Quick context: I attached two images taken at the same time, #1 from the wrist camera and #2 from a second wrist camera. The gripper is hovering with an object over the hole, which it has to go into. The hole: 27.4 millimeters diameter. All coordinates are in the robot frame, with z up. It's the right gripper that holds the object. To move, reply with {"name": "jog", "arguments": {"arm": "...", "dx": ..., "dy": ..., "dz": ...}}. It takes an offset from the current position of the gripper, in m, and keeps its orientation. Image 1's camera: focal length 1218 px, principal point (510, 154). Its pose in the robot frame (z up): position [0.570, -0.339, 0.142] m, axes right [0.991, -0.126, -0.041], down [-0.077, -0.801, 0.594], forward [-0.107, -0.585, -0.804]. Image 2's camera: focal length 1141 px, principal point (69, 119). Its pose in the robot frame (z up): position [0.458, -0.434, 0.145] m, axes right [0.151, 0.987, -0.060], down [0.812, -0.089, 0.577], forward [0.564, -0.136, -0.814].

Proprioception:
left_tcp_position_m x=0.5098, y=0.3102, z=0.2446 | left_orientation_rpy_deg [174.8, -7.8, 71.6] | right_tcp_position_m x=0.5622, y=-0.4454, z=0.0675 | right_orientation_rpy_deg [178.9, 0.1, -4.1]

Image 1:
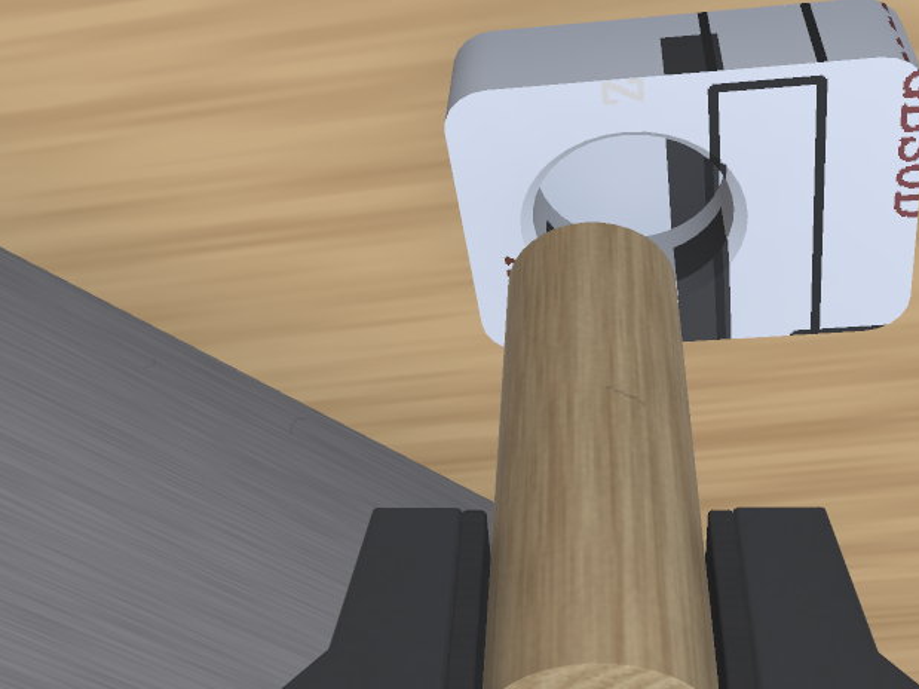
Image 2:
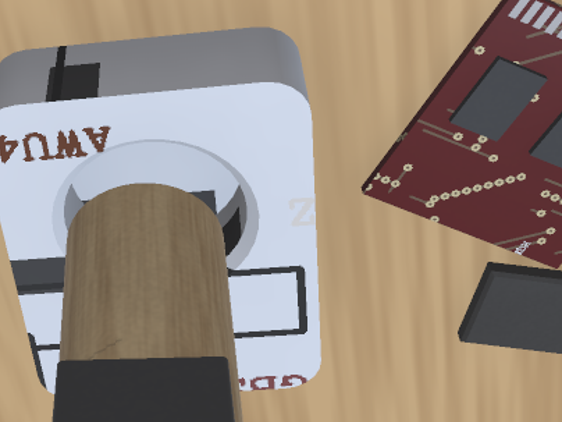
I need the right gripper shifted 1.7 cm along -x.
{"name": "jog", "arguments": {"arm": "right", "dx": -0.0170, "dy": 0.0000, "dz": 0.0000}}
